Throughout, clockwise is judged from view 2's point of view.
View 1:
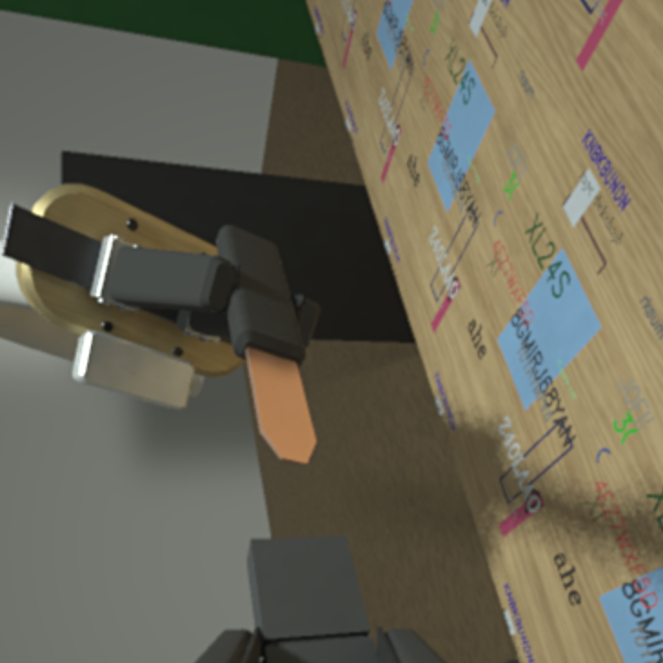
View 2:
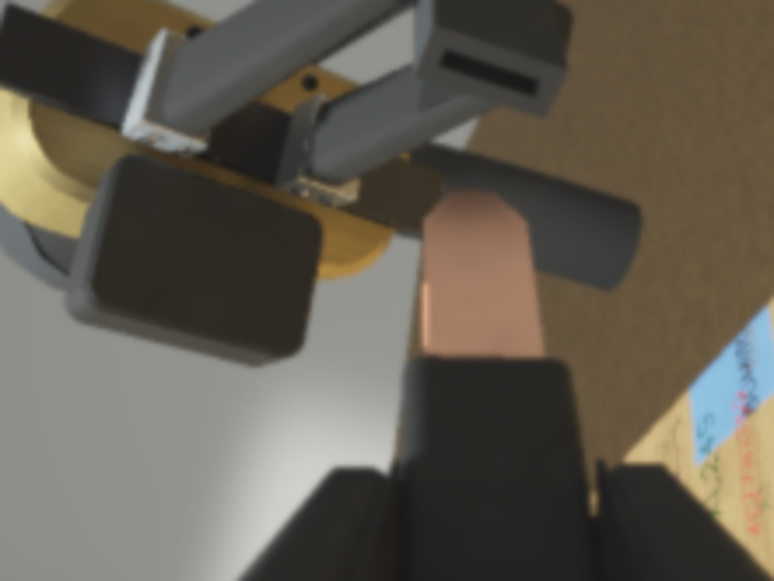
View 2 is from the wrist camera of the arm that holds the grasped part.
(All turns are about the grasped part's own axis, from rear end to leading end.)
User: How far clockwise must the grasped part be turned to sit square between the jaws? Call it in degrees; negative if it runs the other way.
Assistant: -5.3
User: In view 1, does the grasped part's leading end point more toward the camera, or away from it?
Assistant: toward
